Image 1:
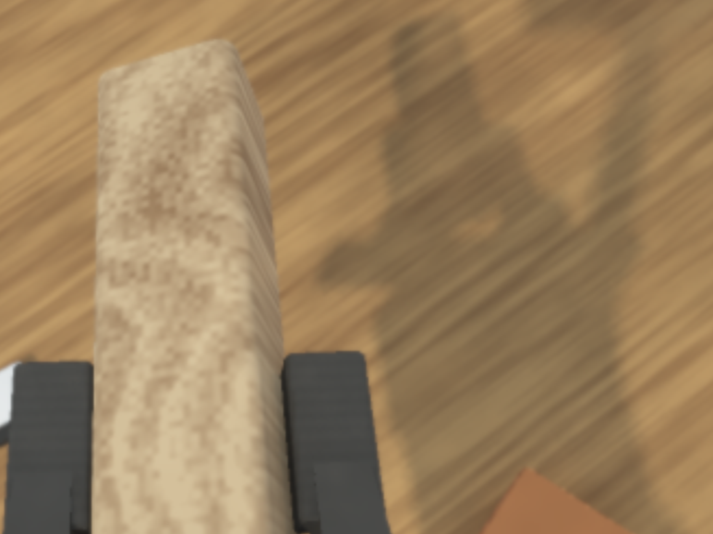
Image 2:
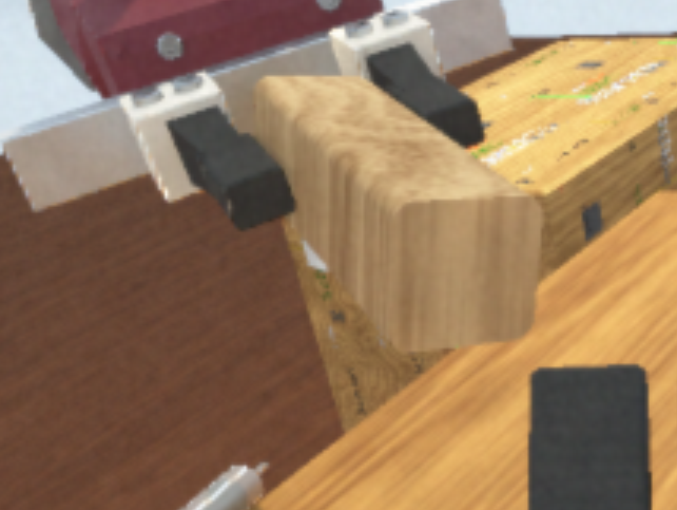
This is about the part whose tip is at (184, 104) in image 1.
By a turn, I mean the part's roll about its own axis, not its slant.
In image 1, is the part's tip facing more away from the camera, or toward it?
away
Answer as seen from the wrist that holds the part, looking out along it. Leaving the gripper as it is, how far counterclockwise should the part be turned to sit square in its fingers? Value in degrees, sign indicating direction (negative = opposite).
-18
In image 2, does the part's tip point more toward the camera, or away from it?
toward
